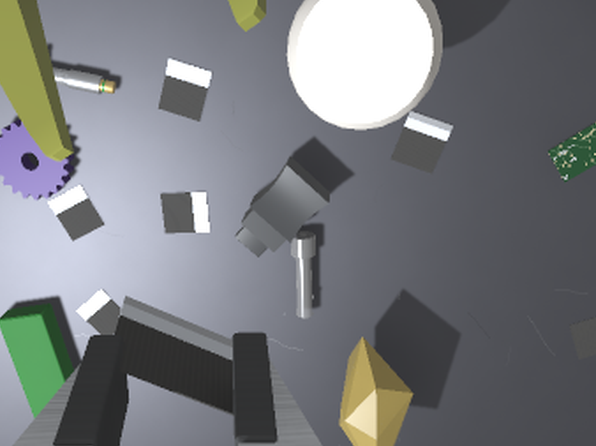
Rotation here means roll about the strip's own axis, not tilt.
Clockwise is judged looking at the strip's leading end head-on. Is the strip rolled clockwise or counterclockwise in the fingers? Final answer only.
counterclockwise

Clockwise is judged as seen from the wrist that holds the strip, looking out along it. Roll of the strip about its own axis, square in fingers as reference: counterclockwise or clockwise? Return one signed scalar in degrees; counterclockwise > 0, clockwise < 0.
-26

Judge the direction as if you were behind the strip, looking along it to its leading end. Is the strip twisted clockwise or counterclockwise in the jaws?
clockwise

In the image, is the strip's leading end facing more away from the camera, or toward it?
away

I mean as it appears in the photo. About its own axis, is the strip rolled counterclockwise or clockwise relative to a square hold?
clockwise
